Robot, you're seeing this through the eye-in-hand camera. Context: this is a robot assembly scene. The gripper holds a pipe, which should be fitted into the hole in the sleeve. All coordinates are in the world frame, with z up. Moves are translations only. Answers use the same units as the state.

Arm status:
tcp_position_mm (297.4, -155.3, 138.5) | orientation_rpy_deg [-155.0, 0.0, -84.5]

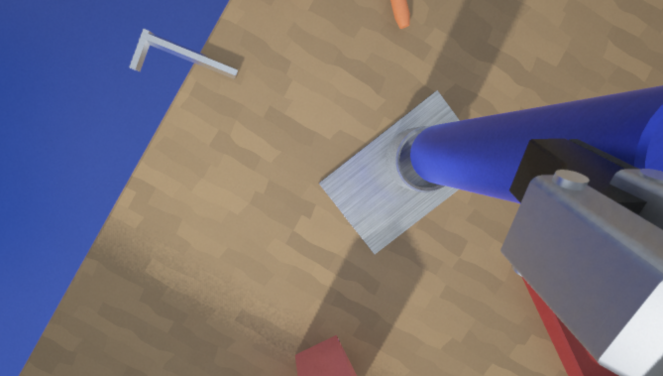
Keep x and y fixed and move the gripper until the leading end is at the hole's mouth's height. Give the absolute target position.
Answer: (297.4, -155.3, 128.9)
